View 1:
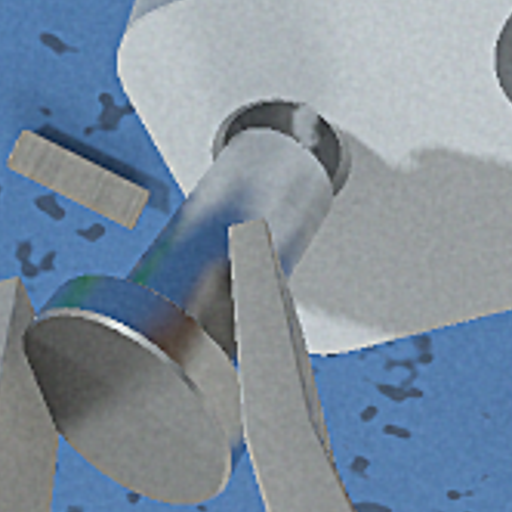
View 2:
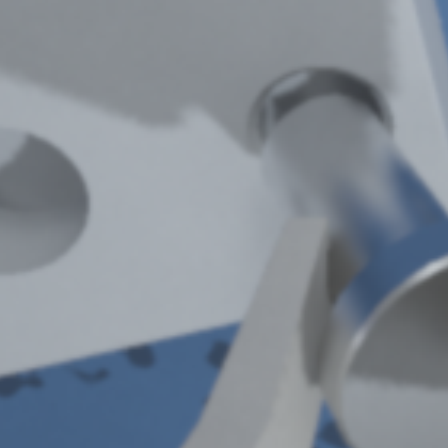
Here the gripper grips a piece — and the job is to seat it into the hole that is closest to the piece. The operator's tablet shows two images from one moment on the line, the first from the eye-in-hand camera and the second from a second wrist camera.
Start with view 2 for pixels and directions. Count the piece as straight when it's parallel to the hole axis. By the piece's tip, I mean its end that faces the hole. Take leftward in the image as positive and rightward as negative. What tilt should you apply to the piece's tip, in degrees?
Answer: -22°
